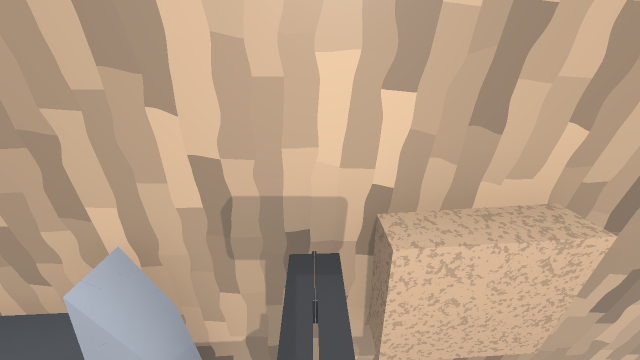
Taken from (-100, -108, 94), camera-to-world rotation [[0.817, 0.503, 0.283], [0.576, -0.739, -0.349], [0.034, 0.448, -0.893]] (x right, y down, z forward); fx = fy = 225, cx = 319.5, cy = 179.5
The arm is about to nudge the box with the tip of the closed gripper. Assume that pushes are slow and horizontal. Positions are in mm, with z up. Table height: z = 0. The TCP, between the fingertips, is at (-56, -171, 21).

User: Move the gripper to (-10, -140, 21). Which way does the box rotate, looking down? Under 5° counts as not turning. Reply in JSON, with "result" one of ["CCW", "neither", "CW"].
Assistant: {"result": "CW"}

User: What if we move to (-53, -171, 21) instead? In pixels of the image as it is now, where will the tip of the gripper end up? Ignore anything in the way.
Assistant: (320, 264)
